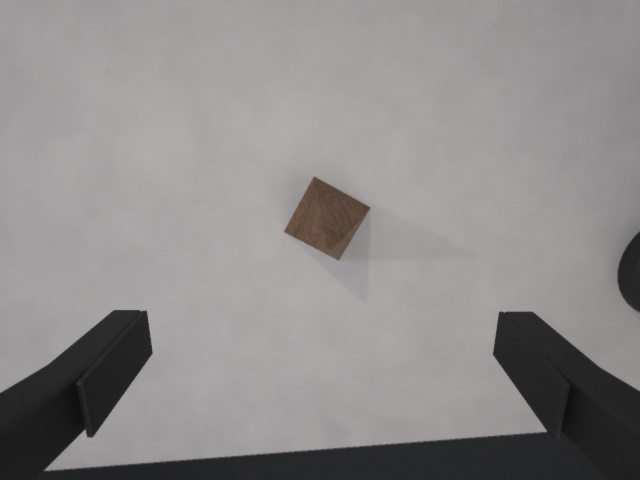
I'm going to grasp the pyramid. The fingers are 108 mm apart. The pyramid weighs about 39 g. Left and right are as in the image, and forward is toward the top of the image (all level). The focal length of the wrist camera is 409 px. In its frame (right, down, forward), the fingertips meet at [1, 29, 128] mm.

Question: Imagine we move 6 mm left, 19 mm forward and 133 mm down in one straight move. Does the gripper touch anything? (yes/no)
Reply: no

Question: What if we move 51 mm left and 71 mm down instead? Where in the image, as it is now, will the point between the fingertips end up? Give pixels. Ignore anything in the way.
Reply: [216, 256]

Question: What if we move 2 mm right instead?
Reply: [328, 332]
